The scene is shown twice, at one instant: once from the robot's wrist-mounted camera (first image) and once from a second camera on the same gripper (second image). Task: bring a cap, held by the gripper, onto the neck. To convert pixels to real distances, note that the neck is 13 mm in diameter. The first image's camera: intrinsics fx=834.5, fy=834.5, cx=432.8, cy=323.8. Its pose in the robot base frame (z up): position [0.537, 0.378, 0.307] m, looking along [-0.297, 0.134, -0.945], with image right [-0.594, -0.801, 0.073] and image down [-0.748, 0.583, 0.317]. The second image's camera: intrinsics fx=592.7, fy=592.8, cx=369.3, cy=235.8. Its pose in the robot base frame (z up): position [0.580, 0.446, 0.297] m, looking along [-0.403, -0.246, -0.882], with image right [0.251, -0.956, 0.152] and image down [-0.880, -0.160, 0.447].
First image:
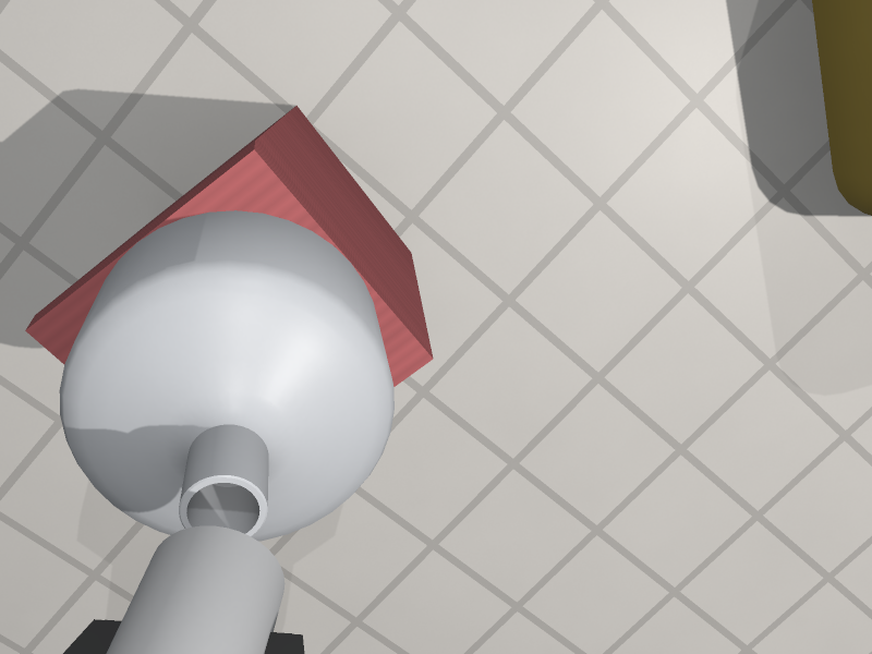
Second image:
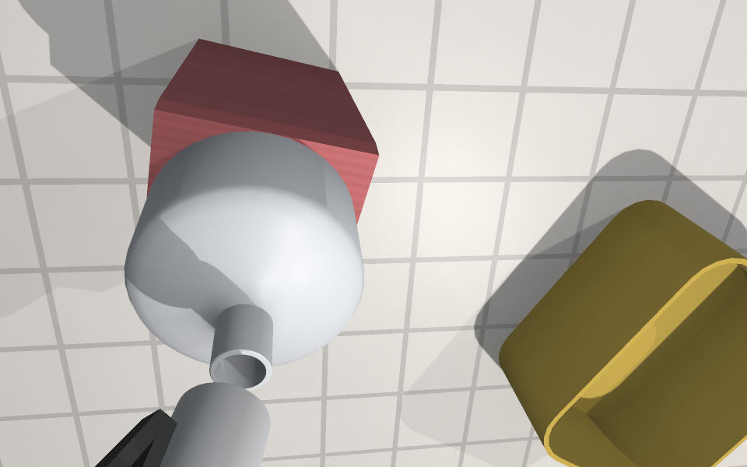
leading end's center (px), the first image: [218, 576]
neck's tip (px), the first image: [223, 511]
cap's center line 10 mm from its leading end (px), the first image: [197, 632]
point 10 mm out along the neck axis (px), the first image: [219, 557]
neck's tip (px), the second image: [240, 372]
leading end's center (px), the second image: [223, 417]
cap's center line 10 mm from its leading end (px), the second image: [209, 457]
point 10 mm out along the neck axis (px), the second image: [237, 410]
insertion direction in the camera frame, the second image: [-0.11, -0.58, 0.81]
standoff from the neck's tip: 10 mm
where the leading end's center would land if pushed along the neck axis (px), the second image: [227, 379]
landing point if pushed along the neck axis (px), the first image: [222, 530]
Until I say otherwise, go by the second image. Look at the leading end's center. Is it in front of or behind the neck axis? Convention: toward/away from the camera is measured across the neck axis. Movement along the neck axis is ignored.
behind
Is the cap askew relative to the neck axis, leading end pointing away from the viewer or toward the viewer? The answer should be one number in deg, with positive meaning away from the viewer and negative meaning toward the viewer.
6
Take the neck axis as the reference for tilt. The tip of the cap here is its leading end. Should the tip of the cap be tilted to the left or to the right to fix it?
The tip should be tilted to the left.
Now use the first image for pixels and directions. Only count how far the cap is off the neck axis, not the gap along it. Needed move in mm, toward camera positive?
3 mm
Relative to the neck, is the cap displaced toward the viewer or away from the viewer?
Away from the viewer
